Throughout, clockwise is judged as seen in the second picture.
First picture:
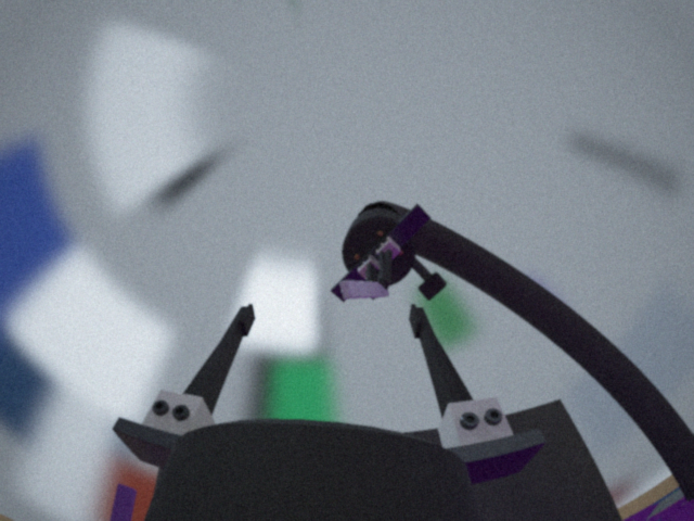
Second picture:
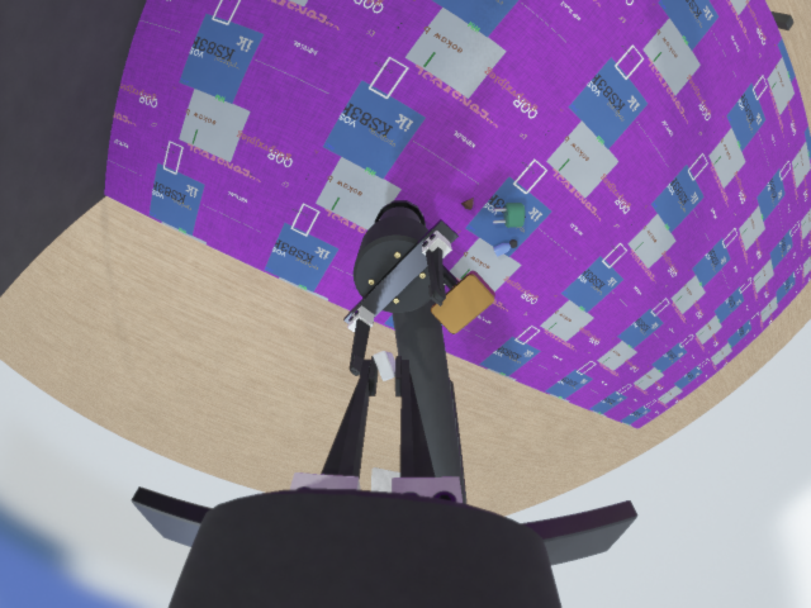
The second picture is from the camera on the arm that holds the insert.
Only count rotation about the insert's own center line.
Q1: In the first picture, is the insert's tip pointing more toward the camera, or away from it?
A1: Toward
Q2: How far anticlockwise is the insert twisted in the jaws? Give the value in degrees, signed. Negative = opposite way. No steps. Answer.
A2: 22
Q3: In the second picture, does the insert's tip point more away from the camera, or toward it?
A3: Away
